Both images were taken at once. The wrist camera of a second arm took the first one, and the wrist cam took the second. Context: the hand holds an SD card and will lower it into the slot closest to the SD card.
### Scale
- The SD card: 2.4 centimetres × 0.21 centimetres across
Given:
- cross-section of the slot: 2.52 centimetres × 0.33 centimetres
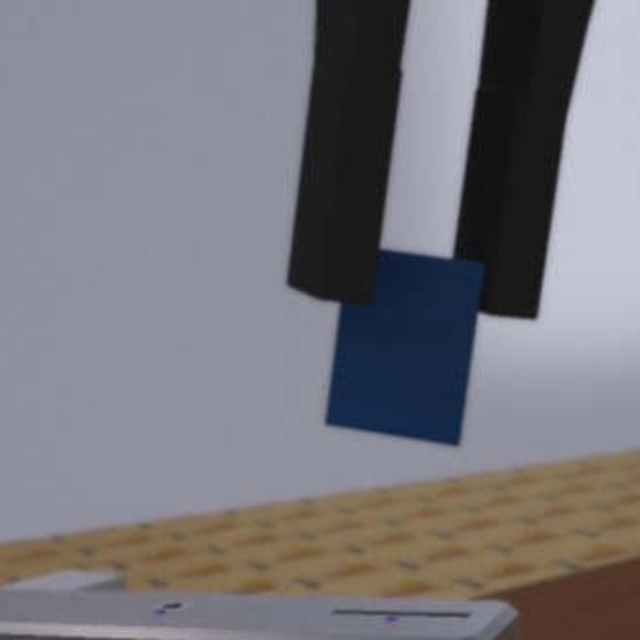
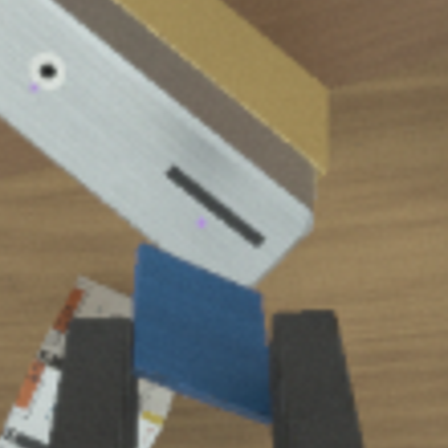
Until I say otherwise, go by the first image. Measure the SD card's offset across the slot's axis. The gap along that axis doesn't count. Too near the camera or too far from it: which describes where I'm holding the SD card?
Too far from it.

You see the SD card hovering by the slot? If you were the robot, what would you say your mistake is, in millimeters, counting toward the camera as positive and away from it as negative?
-2.1 mm

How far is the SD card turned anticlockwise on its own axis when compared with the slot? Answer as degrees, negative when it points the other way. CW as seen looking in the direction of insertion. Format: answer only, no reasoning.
9.5

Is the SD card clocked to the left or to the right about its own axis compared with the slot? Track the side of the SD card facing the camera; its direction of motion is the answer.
right

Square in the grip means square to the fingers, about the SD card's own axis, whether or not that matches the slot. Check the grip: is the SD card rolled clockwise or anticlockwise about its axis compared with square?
clockwise

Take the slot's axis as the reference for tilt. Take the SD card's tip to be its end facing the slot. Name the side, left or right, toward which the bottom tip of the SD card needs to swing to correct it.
right

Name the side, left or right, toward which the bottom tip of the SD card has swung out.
left

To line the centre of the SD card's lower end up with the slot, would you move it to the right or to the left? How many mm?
0.4 mm left

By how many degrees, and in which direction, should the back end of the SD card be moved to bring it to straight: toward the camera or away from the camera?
4.4°, away from the camera

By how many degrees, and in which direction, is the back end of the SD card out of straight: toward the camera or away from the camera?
4.4°, toward the camera
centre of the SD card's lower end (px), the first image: [391, 435]
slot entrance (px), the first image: [400, 612]
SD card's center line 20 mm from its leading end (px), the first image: [407, 322]
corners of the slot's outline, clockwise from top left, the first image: [330, 613], [336, 608], [472, 612], [467, 617]
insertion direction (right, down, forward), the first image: [0.06, 1.00, 0.05]
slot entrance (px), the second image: [215, 207]
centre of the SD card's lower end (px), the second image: [200, 271]
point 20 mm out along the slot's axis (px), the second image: [202, 251]
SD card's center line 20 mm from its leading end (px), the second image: [201, 345]
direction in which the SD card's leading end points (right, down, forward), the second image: [0.03, -0.35, 0.94]
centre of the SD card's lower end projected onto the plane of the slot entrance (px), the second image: [220, 200]
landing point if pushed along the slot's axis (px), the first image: [402, 610]
